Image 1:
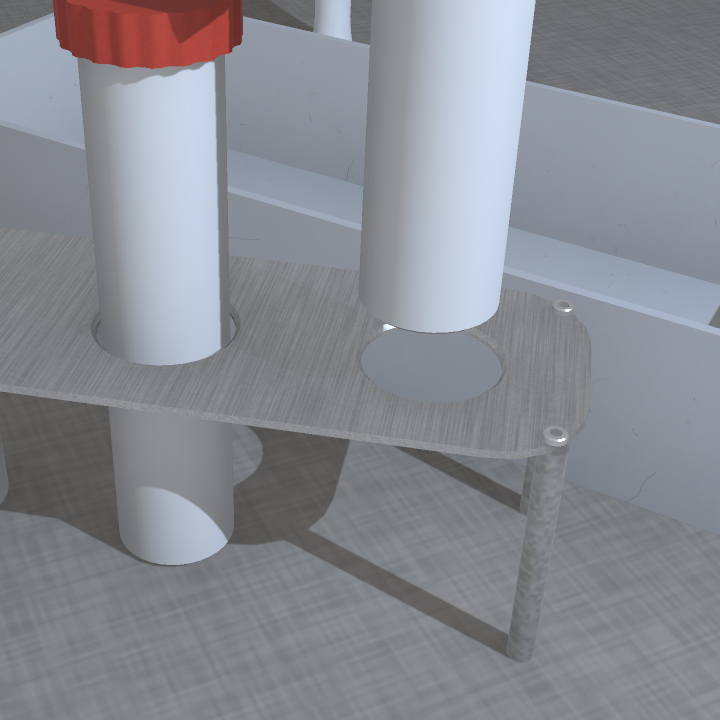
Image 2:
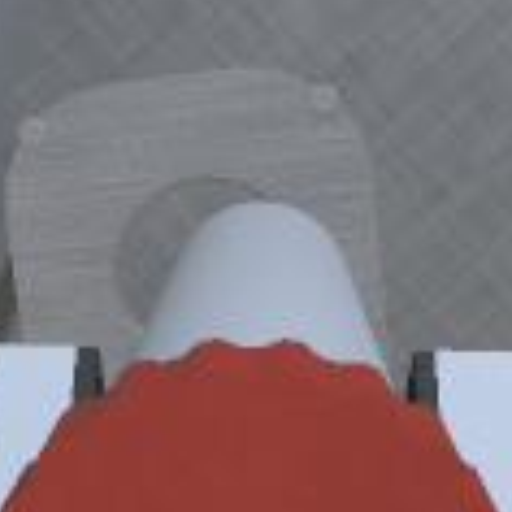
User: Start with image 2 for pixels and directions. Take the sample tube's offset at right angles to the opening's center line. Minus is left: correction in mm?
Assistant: -7 mm

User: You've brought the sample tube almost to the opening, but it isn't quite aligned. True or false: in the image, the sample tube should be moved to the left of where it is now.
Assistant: True

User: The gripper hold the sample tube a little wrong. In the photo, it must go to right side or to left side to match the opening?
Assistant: Left side
